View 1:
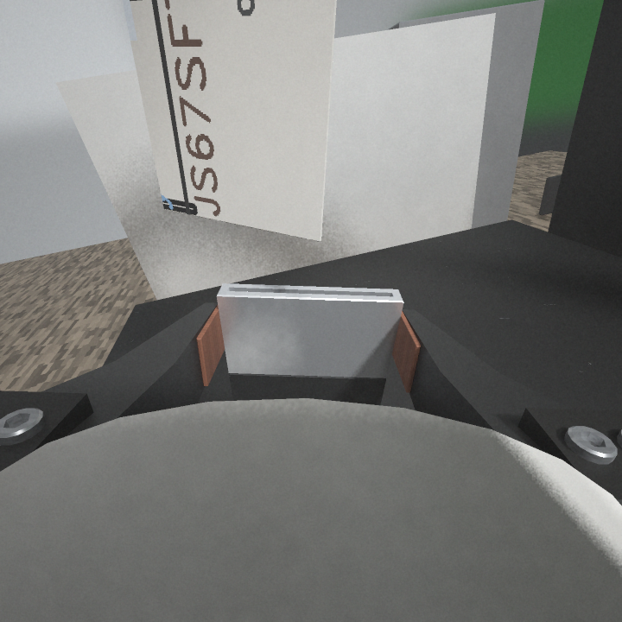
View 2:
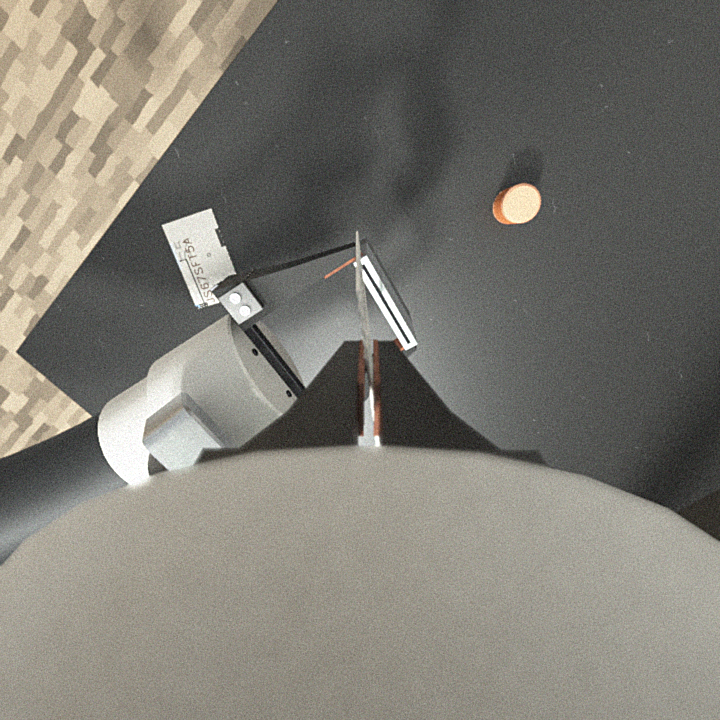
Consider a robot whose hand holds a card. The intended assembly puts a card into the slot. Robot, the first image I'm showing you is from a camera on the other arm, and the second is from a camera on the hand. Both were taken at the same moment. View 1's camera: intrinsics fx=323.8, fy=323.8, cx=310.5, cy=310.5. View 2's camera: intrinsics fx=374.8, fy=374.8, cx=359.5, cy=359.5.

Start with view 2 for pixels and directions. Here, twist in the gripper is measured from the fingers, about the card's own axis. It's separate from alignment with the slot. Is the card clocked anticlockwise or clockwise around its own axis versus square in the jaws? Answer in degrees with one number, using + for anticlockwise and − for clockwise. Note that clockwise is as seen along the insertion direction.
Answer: 6
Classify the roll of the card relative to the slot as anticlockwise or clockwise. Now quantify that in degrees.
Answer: 24 degrees clockwise
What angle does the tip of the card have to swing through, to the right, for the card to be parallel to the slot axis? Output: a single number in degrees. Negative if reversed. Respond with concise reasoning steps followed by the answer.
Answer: Tip at x=363, y=287
50 mm back along its center line: x=366, y=328
If it were straight, that would be at x=362, y=328
The difference has a component of 3.9 px to the right
At about 2.65 px/mm, that's 3.9 / 2.65 = 1.5 mm
Its rear end leans asin(1.5 / 50) = 2° that way, so its tip points to the left
So: 2
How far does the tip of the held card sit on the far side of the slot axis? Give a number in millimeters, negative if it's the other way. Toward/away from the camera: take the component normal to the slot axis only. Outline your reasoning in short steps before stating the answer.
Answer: View 2: tip at x=363, y=287, slot at x=387, y=306
View 1: tip at x=235, y=223, slot at x=310, y=291
Let g be the gap along the axis, d the offset away from view 2's camera, and s the offset to the right in view 2
s ≈ -11.8 mm
In view 2 it looks -10.5 mm out along the axis: 0.35 g + 0.93 d + 0.07 s = -10.5
In view 1 it looks 19.0 mm out along the axis: 0.86 g - 0.23 d + 0.46 s = 19.0
Solving: g = 23.3 mm, d = -19.2 mm
So: -19.2
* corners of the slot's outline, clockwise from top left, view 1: x=228, y=287, x=392, y=292, x=393, y=296, x=227, y=291
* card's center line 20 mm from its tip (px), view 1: x=229, y=147
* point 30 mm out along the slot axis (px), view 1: x=313, y=201
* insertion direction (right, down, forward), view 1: [-0.03, 0.83, 0.56]
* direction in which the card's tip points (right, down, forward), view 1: [-0.04, 0.84, 0.54]
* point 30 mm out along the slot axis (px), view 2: x=389, y=327
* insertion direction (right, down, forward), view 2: [0.02, -0.48, 0.88]
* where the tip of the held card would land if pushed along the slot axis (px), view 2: x=364, y=274
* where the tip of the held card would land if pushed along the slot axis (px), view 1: x=242, y=292
